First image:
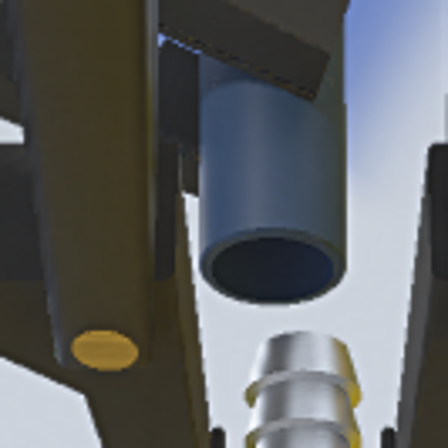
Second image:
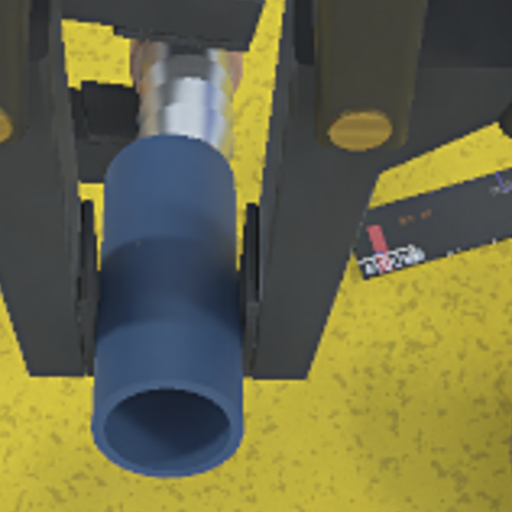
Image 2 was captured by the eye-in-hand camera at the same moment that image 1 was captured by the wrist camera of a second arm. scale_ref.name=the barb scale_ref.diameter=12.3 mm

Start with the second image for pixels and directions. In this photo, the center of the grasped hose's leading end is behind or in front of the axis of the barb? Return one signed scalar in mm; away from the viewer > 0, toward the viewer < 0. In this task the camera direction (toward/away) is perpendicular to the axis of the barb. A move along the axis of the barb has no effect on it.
-3.7

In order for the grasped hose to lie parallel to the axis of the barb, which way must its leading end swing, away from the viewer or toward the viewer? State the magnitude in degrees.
0°

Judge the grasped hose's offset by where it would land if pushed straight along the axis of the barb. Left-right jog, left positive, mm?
-2.0 mm

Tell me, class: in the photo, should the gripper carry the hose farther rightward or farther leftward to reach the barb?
It should carry it farther rightward.
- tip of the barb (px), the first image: (303, 353)
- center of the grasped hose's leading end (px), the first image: (272, 270)
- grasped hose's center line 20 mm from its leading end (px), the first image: (273, 94)
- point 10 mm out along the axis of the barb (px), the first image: (303, 264)
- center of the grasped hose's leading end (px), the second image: (170, 185)
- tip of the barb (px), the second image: (186, 168)
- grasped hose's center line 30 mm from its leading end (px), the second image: (168, 373)
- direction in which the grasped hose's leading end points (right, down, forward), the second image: [0.00, -0.79, 0.61]
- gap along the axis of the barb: 7.7 mm
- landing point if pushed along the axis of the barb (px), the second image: (170, 144)
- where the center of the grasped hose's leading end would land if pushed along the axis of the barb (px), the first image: (272, 340)
